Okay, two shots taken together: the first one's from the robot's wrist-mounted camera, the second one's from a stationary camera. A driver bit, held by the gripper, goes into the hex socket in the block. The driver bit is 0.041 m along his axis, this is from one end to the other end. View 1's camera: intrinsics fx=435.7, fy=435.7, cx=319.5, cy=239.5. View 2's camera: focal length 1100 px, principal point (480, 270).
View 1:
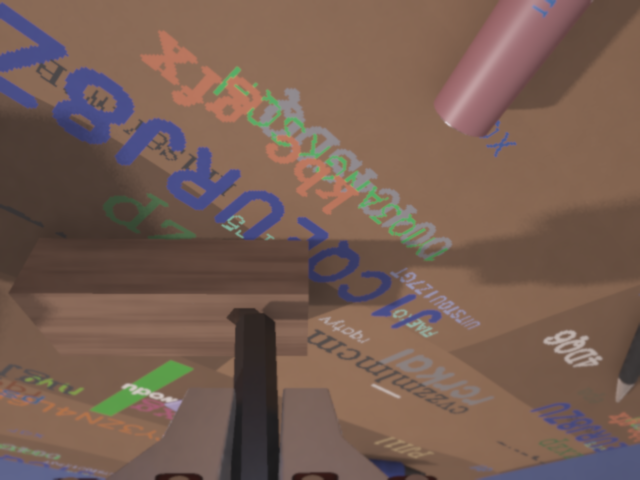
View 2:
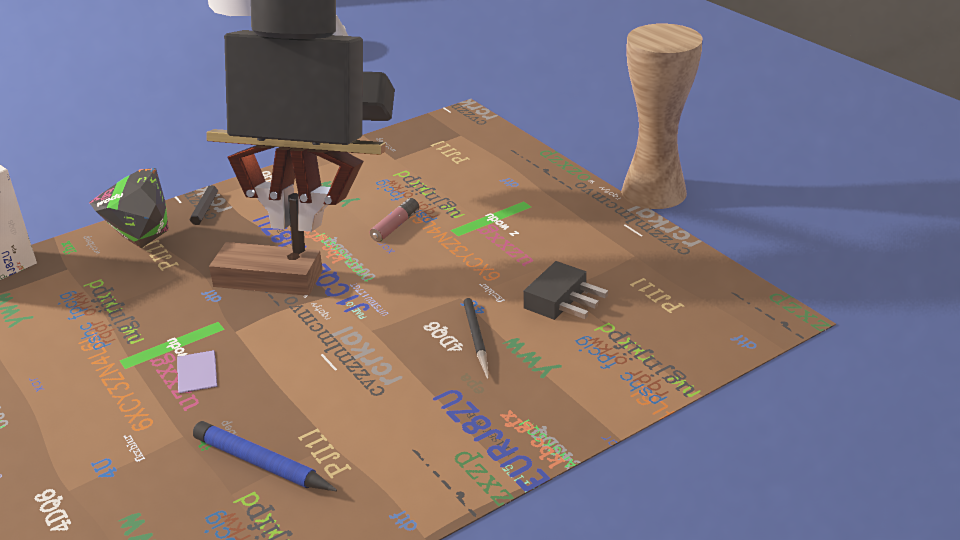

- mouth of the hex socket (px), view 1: (246, 317)
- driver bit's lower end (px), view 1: (255, 320)
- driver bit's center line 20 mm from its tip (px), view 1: (255, 414)
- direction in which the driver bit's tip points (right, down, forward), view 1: [-0.10, -0.77, 0.64]
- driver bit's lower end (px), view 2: (298, 250)
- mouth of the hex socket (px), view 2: (293, 256)
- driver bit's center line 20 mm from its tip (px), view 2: (296, 224)
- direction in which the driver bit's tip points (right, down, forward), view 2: [-0.04, 0.79, 0.61]
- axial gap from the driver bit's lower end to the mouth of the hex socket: 2.6 mm
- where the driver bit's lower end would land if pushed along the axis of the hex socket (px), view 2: (299, 254)
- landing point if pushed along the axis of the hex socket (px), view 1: (256, 310)
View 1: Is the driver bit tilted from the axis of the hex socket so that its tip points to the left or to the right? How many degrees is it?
left, 5°
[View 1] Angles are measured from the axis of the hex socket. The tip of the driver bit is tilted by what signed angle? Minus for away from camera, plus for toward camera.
+2°
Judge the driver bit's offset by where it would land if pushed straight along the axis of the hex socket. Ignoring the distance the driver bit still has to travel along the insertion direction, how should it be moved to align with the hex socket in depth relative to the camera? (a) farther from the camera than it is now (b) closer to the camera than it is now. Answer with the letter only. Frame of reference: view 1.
a
